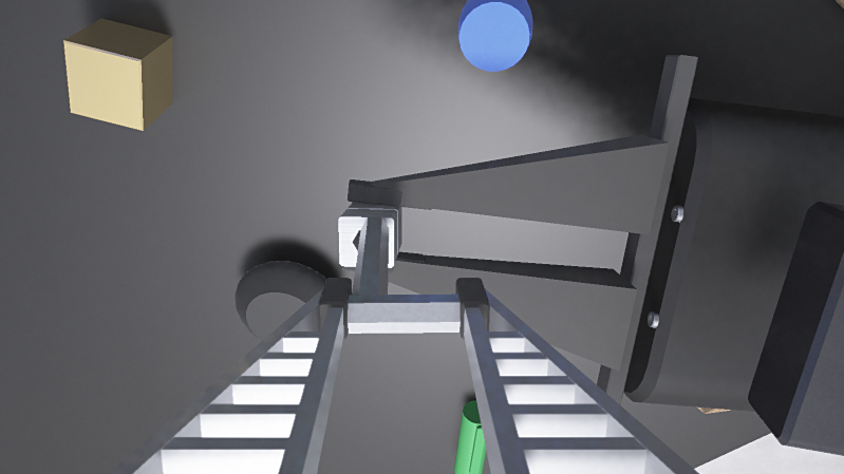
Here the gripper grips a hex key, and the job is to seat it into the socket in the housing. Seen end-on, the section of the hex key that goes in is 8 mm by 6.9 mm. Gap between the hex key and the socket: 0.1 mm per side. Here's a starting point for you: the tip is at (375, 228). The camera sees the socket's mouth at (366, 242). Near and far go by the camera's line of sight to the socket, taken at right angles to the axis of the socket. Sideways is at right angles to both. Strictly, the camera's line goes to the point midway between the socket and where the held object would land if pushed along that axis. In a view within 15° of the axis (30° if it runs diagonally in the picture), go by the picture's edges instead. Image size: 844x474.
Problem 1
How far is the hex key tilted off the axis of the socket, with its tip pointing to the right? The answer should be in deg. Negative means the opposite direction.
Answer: -8.0

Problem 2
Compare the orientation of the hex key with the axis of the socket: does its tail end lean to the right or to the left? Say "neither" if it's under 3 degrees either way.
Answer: Right

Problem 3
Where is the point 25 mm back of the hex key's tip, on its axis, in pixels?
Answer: (372, 261)

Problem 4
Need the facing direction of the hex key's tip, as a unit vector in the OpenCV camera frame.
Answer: [-0.01, -0.36, 0.93]

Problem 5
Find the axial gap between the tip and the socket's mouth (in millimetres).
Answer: 1.7 mm

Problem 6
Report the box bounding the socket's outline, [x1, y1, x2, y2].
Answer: [352, 230, 379, 254]

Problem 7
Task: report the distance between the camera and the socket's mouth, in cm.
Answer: 19.6 cm

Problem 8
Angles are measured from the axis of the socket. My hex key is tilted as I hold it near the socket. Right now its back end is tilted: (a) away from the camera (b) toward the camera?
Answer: a

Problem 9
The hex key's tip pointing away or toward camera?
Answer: toward

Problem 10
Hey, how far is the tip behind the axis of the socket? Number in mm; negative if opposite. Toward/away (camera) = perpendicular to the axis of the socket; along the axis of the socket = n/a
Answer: -5.6

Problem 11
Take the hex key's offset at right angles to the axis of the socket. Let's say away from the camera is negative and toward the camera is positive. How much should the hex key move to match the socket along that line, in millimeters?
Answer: -5.6 mm

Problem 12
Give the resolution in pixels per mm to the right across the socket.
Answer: 3.5

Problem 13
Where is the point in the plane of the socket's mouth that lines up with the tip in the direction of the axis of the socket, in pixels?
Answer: (376, 226)
